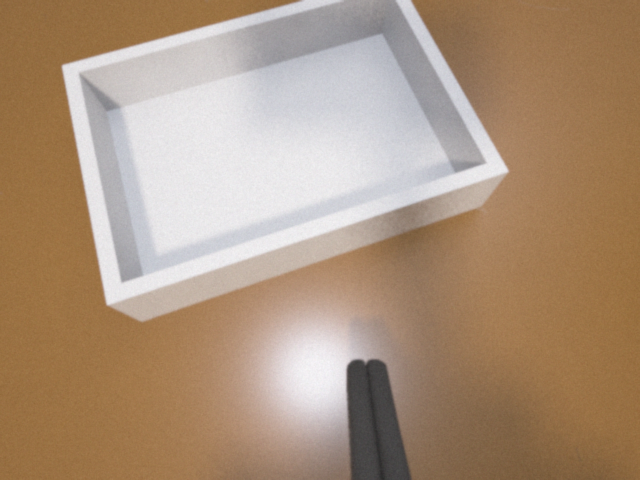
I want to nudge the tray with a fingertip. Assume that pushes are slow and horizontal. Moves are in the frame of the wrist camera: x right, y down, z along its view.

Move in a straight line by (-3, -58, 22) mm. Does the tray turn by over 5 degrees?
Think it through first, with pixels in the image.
The push goes from (365, 370) to (348, 142).
In the image, it goes mostly up.
The center of mass is at (278, 144). Projected to the push's height, it's at (275, 130).
The push's line passes right of the center of mass.
Pushing up, right of the center of mass, turns it counterclockwise.
Answer: Yes

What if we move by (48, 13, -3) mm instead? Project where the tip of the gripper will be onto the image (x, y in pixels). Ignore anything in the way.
(578, 429)

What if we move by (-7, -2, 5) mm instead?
(336, 355)

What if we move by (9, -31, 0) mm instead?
(402, 239)
